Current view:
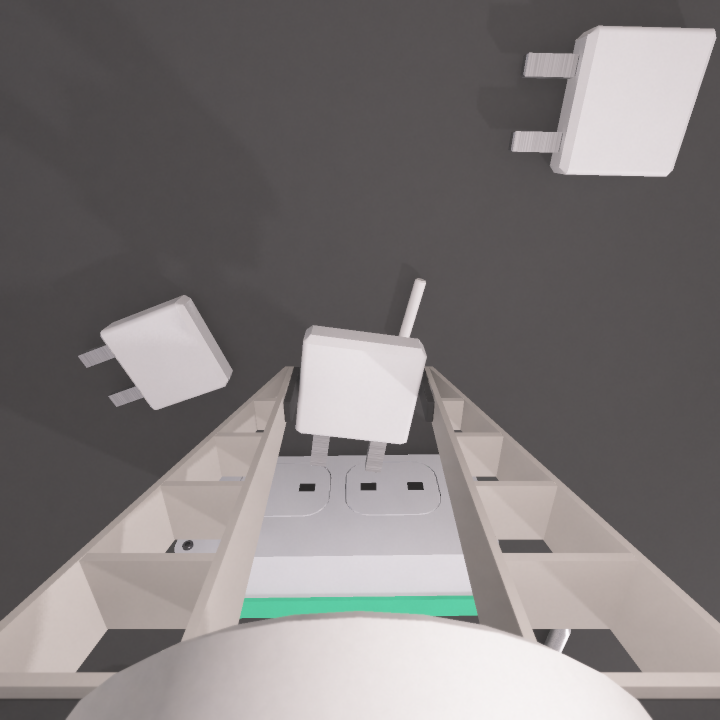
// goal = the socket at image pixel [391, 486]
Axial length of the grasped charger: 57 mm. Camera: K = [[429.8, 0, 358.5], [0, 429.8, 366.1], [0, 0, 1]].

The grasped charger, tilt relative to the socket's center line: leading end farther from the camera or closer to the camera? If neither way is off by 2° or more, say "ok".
ok
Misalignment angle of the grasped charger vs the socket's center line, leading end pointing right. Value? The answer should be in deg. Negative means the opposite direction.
-9
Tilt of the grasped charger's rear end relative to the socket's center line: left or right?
right
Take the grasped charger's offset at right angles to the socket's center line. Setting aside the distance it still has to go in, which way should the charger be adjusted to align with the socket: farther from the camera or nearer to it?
Farther
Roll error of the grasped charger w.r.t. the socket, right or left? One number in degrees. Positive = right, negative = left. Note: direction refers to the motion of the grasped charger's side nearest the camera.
0
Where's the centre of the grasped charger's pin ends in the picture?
(345, 466)
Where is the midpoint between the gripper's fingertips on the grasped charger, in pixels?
(358, 375)
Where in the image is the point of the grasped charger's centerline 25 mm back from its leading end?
(353, 415)
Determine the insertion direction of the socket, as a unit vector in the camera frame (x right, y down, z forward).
[0.02, 0.88, 0.47]
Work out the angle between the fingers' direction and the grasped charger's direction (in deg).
89
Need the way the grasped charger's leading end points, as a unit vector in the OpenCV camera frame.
[-0.14, 0.88, 0.46]
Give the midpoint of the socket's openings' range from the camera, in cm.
21.0 cm
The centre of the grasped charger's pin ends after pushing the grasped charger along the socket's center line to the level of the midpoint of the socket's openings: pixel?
(347, 516)
